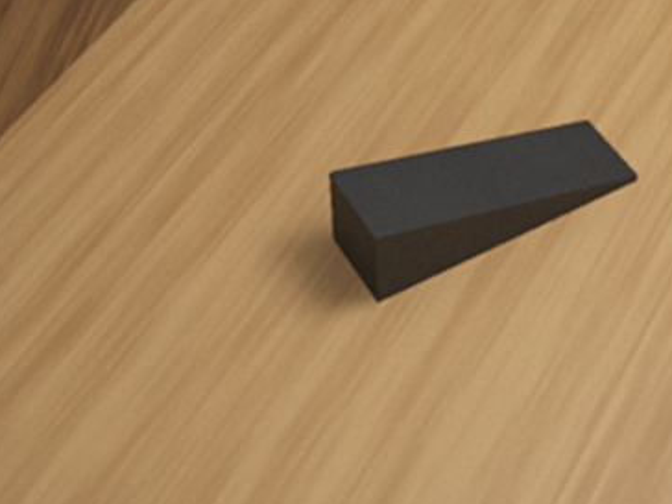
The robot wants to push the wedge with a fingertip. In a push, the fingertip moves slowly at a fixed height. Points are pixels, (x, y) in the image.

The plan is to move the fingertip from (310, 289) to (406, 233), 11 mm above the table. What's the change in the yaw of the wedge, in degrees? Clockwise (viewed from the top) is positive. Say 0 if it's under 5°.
0
